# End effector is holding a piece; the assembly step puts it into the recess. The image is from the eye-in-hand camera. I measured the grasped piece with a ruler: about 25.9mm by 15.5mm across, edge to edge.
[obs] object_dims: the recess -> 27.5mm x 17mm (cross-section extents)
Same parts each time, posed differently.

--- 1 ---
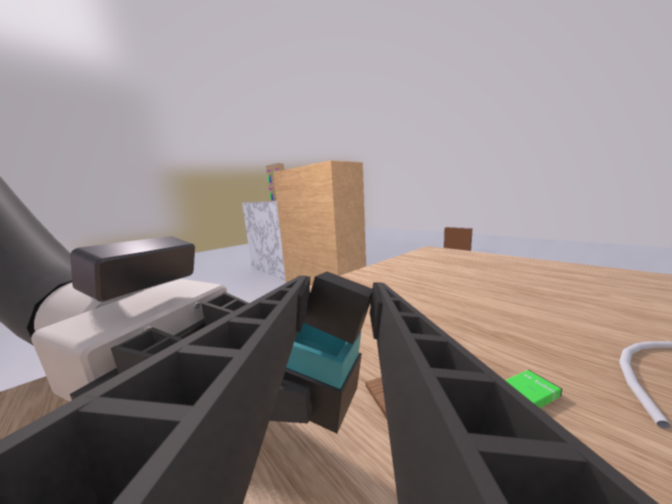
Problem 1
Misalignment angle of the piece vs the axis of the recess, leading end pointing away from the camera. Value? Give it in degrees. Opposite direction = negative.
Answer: -8

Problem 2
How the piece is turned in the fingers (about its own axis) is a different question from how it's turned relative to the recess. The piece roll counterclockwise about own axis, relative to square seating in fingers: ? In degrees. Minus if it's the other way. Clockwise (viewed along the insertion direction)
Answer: -16

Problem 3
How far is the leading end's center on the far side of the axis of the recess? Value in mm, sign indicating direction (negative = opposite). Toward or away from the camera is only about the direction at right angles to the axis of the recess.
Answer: -2

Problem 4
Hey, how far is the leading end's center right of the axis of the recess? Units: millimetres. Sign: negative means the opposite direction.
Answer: 6
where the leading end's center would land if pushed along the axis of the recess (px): (331, 338)

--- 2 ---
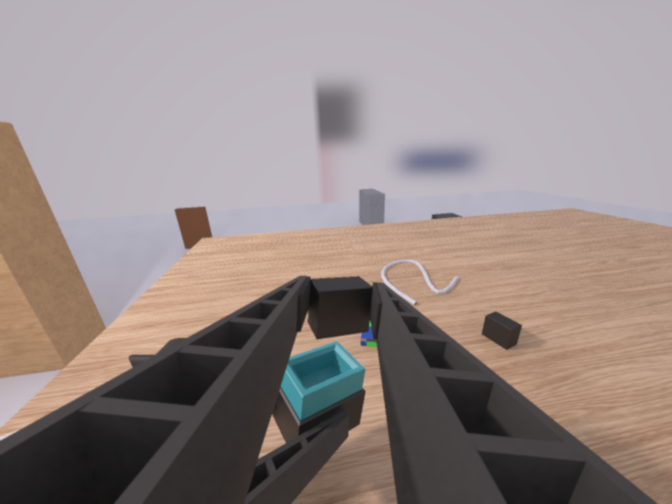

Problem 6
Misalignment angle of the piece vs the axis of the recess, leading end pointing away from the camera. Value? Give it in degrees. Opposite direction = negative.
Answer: -3

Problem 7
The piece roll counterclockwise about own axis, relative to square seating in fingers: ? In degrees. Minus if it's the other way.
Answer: 24

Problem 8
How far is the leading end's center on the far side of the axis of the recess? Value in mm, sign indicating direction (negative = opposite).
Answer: -2

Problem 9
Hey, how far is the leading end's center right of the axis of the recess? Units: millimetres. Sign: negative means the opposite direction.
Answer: 5
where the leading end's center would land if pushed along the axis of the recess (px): (332, 367)
